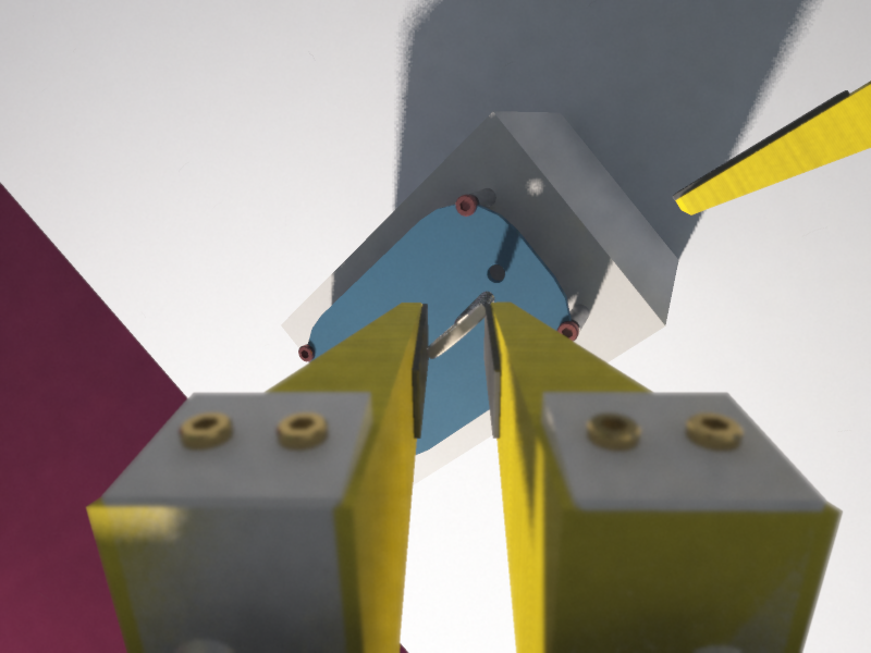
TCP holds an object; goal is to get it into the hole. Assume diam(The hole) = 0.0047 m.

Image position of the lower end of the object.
[487, 298]
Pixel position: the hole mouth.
[496, 273]
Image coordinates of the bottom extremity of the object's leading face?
[487, 305]
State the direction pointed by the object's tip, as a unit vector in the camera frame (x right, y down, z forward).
[0.31, -0.30, 0.90]
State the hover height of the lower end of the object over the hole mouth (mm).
5.4 mm
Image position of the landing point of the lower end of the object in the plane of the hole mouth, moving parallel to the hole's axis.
[494, 292]
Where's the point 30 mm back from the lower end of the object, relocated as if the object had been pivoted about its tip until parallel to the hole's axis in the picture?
[441, 336]
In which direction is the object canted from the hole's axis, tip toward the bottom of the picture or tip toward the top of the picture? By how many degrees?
Down, 1°
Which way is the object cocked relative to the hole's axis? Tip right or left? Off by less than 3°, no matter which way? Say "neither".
Left
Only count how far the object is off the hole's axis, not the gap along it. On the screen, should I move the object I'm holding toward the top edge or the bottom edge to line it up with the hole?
top
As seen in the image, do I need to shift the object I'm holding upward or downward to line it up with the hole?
upward
